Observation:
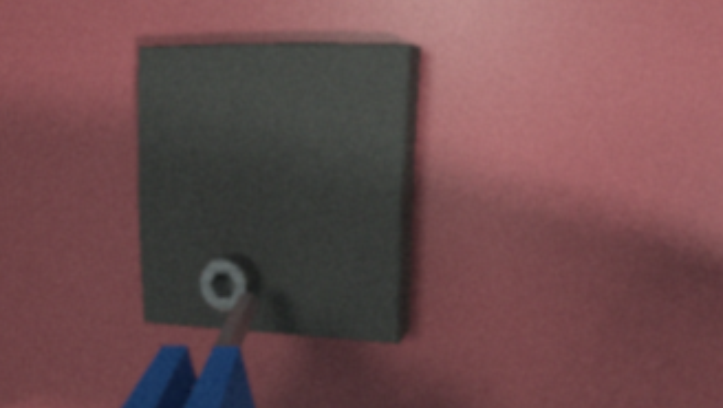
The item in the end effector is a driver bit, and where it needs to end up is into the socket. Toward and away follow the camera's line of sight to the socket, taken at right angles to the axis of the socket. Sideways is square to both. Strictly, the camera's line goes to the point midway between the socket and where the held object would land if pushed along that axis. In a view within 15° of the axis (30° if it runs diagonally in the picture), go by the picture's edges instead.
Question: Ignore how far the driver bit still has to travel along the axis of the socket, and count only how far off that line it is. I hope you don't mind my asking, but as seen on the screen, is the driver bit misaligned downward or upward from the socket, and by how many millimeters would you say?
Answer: Downward, 6.4 mm

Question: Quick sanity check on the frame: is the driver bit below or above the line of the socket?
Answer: Below

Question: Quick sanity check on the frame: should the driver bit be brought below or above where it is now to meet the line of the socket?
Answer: Above

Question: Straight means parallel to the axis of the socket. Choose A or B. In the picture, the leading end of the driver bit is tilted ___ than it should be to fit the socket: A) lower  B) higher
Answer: B

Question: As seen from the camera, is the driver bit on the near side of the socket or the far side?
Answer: near
